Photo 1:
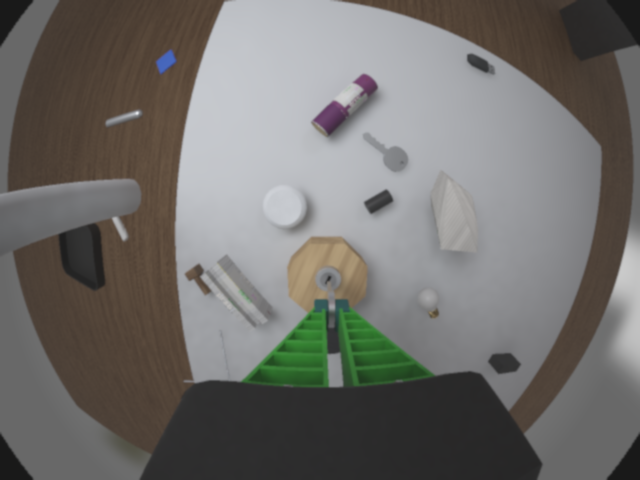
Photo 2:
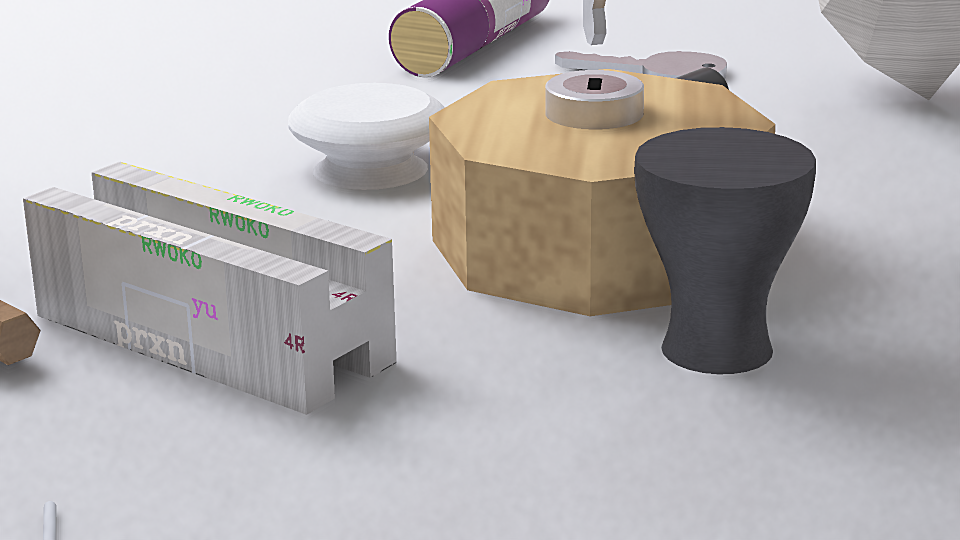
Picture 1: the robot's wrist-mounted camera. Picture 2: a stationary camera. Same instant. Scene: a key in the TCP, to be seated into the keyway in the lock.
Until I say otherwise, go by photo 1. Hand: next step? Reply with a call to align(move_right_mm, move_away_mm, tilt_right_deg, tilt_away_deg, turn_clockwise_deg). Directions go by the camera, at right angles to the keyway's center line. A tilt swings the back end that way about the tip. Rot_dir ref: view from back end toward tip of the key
align(0.1, 0.0, 0, 0, 22)
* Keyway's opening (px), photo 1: (328,280)
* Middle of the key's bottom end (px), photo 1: (328,284)
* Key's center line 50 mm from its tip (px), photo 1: (331,317)
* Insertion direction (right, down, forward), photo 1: [0.00, -0.23, 0.97]
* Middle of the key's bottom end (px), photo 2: (594,43)
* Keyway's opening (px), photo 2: (594,84)
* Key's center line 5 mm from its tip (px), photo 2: (595,21)
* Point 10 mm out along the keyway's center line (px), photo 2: (595,40)
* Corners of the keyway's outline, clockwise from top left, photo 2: (588,78), (602,78), (600,90), (586,89)
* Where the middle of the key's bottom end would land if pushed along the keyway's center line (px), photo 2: (594,84)
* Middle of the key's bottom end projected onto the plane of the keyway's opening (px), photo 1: (328,280)

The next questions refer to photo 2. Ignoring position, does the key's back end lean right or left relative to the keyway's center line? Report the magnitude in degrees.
0°
